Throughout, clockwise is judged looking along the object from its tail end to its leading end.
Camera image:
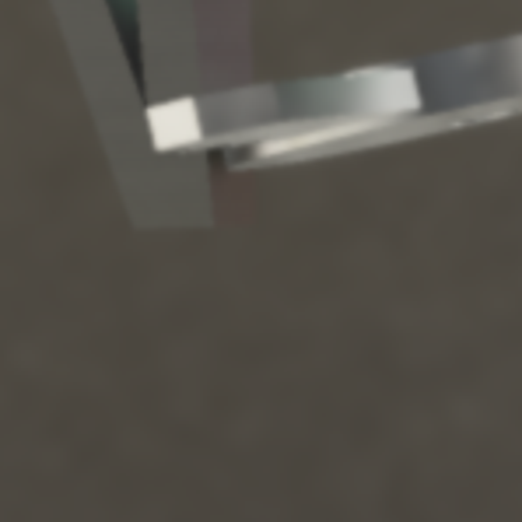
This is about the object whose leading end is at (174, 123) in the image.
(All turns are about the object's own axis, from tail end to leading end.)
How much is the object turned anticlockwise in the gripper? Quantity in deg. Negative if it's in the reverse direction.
-10.5
